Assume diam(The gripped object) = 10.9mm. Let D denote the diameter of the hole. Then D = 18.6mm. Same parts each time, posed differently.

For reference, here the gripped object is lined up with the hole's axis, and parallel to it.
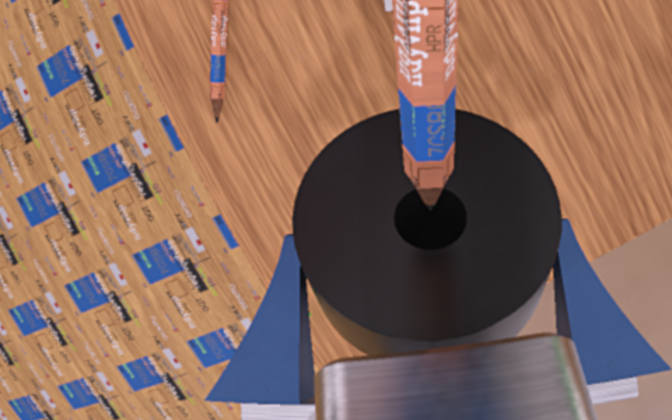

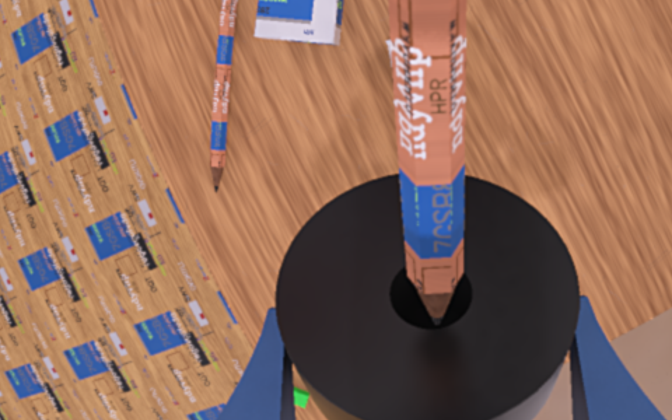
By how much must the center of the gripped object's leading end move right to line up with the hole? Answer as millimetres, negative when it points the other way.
-1.1
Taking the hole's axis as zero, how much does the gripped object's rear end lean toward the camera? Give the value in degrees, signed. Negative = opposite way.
-8
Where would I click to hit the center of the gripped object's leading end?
(437, 322)

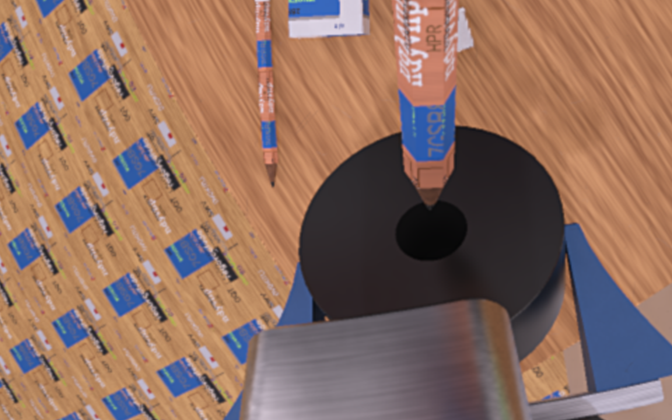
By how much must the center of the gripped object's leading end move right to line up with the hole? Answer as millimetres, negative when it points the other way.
-1.5
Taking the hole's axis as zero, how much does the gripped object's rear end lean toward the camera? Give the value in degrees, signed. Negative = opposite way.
8
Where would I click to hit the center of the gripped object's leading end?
(430, 207)

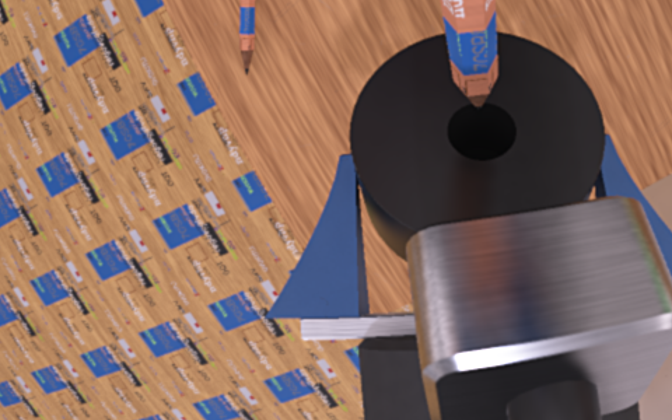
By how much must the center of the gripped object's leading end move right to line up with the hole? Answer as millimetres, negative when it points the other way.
1.2
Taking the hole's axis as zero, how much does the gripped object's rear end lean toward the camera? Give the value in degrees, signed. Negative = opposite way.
11
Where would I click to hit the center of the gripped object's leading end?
(478, 107)

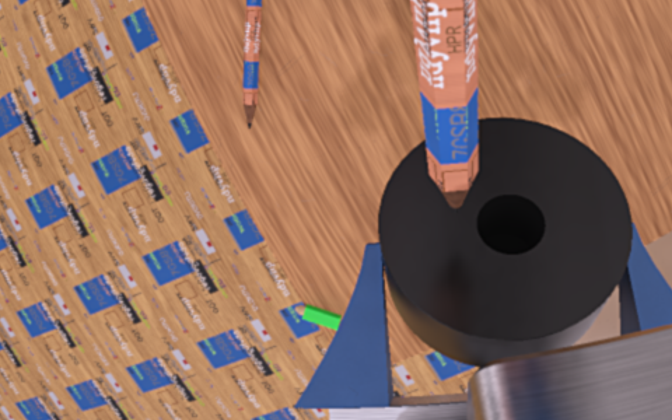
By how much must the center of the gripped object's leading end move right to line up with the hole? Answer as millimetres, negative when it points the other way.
14.3
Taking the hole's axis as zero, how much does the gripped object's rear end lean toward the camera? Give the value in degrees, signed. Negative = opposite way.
0
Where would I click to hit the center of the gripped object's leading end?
(456, 210)

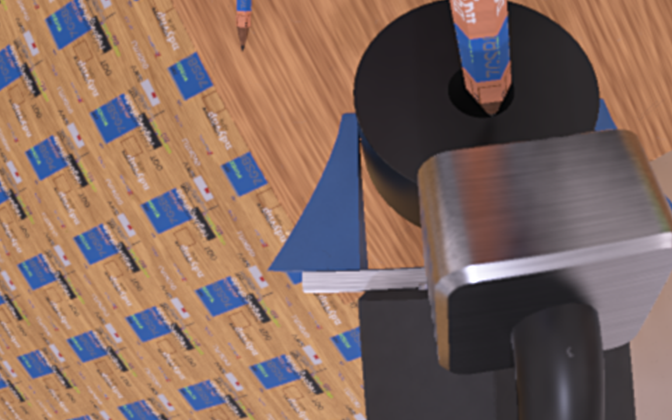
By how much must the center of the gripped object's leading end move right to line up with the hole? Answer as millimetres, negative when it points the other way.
-3.7
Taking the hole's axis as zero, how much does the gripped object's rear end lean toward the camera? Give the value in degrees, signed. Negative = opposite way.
9
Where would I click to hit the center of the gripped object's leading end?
(492, 115)

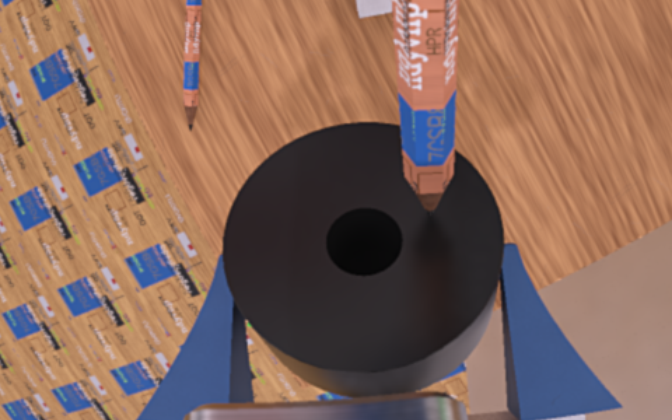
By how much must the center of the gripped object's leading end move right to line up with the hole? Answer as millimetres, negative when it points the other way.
-16.6
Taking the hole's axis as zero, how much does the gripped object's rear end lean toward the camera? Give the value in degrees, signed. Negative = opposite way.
-1
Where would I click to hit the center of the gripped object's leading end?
(430, 213)

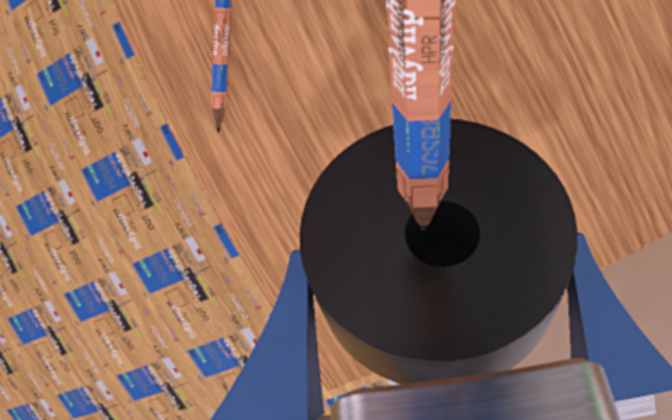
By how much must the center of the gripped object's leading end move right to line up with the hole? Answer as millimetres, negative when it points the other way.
4.5
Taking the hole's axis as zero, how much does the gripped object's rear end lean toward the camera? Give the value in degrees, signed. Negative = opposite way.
-2
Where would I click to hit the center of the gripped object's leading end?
(423, 228)
